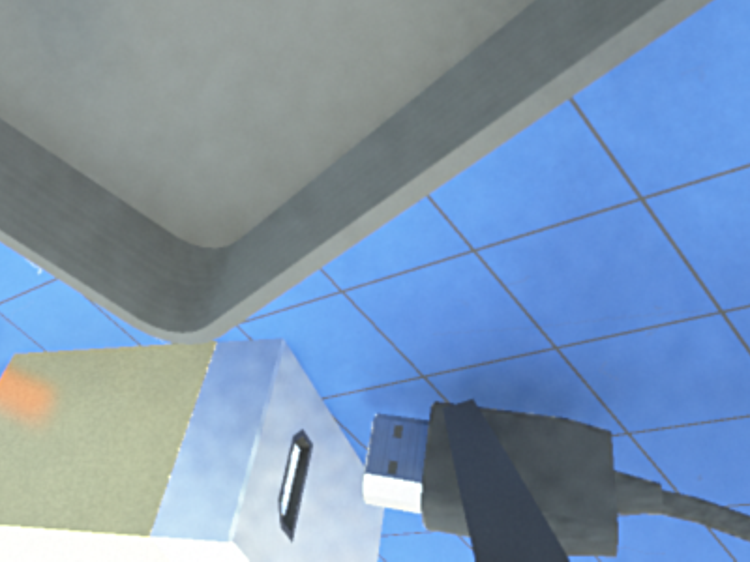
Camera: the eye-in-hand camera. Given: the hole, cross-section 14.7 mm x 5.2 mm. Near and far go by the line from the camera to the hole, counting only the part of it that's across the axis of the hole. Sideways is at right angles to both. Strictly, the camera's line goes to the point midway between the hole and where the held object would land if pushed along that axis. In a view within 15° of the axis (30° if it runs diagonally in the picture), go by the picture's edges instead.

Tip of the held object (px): (369, 453)
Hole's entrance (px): (294, 479)
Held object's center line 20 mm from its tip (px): (502, 474)
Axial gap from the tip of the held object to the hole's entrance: 12 mm
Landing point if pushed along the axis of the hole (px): (301, 452)
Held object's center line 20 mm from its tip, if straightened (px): (498, 455)

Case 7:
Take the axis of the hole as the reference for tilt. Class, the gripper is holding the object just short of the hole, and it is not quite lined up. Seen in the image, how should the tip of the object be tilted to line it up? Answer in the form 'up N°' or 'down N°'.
down 7°

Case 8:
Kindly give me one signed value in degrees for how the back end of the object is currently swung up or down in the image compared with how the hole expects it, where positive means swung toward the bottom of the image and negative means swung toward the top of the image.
+7°

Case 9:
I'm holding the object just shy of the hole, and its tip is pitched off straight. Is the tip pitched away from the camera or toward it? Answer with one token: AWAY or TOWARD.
TOWARD

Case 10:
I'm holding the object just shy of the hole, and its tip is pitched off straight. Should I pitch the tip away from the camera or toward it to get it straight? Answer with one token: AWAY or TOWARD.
AWAY

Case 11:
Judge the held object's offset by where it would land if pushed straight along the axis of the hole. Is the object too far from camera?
Yes

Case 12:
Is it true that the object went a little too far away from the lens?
Yes

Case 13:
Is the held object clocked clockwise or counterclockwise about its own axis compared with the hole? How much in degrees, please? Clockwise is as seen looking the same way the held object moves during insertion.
1° clockwise
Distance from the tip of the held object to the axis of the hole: 5 mm
